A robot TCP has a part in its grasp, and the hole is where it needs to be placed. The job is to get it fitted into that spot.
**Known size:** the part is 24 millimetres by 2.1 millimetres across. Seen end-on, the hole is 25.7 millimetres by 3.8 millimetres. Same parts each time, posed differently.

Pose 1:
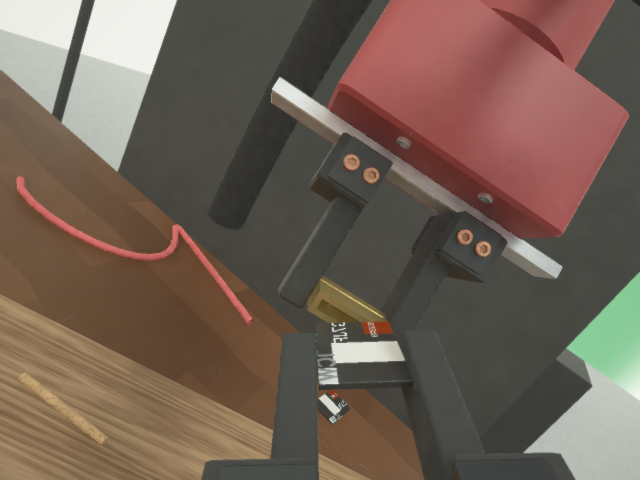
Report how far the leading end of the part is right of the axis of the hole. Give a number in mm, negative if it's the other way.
0.0
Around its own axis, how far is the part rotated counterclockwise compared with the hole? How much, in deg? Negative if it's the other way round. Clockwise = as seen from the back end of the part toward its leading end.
+33
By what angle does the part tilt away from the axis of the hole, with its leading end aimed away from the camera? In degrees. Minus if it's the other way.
-6
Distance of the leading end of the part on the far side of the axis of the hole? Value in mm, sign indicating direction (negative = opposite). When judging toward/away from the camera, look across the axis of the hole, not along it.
0.0

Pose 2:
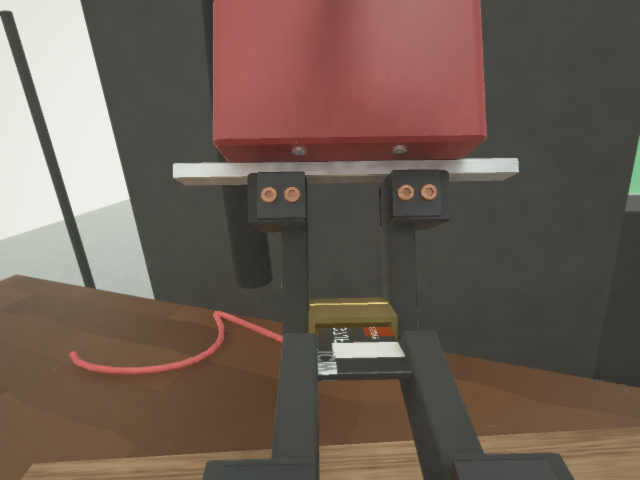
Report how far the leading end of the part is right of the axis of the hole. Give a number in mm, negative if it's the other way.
0.0
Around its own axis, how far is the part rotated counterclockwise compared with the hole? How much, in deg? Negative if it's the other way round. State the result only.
0
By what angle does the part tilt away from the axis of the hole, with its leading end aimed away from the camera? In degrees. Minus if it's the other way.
0
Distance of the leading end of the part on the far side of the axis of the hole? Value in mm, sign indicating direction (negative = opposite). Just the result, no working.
0.0
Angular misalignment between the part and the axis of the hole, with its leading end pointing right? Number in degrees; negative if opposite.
0

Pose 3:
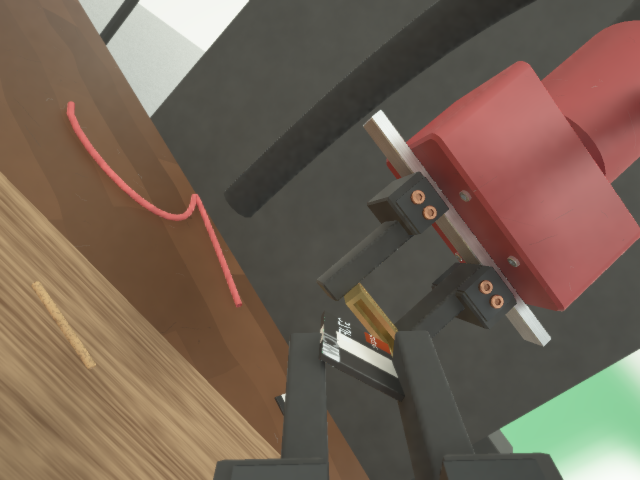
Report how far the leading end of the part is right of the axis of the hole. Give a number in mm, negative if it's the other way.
-8.0
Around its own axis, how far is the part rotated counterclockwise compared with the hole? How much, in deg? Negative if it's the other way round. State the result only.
+23
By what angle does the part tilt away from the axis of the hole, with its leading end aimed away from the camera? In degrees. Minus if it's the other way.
0
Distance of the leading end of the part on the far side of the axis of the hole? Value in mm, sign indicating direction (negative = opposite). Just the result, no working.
-10.7
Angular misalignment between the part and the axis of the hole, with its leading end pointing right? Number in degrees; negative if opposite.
+2

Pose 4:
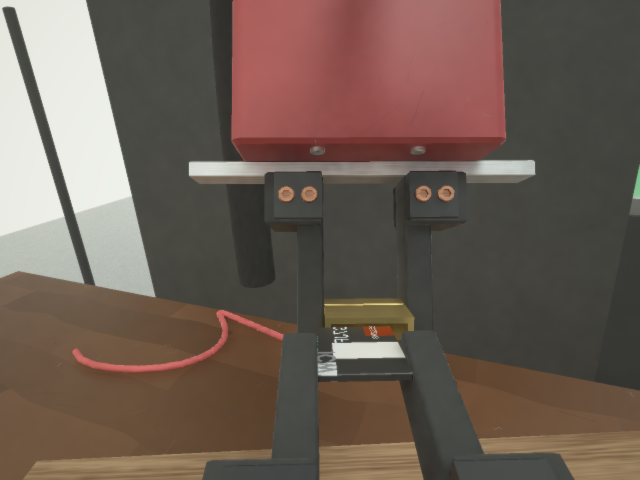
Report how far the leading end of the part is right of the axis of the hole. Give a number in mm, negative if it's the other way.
-5.1
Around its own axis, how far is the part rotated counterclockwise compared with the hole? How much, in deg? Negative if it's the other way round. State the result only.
+1
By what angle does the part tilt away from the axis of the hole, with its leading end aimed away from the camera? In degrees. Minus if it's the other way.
-1
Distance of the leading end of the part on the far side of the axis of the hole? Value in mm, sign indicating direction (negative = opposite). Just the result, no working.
-2.0
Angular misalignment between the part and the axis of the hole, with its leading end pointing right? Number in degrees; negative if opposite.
0
